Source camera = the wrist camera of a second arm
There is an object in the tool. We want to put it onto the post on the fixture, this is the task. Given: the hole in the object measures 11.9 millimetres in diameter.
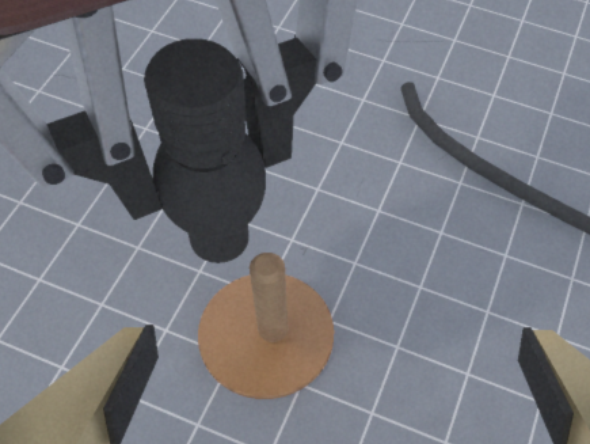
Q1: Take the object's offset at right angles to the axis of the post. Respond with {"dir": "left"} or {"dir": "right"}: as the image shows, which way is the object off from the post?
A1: {"dir": "left"}
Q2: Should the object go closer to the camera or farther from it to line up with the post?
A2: Closer
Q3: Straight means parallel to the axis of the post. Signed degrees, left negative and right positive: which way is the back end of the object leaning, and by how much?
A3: +2°
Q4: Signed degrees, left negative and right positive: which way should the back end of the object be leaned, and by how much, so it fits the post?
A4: -2°
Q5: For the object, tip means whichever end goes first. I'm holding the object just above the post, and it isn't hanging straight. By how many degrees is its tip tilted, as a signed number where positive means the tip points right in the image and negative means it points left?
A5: -2°
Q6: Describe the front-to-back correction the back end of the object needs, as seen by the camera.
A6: Leaning away from the camera
